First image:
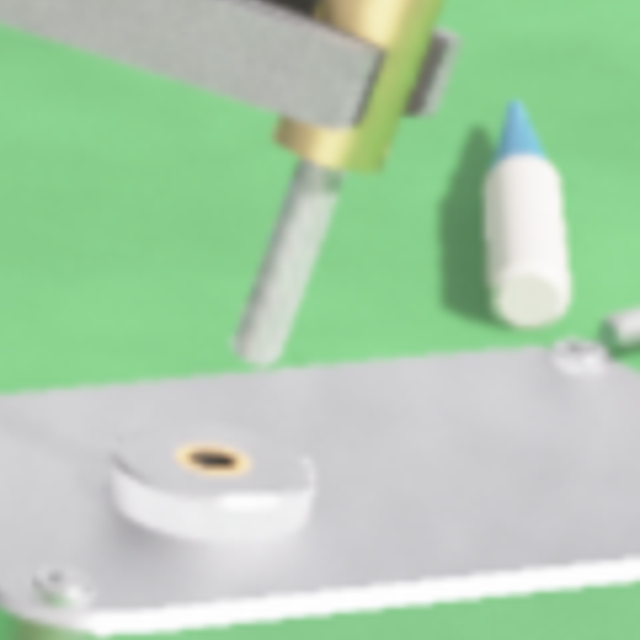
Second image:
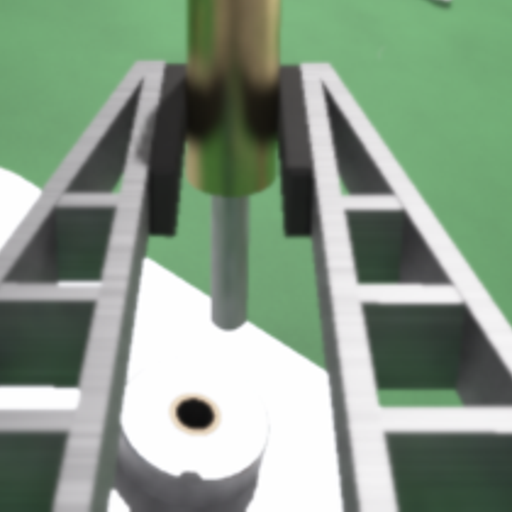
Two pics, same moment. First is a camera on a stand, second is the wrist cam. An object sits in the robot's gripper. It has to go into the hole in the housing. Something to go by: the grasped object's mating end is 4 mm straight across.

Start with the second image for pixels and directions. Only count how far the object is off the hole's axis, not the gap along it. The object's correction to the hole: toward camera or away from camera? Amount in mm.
Toward camera, 2.8 mm.
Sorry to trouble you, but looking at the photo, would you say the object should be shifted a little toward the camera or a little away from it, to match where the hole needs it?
toward
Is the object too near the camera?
No
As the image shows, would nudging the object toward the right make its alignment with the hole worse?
Yes
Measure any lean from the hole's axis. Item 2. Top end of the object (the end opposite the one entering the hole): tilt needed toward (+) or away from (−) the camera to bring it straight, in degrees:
4°
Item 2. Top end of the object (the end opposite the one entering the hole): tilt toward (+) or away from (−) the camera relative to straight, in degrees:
-4°
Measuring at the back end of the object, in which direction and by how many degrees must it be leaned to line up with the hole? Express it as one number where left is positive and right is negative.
-11°
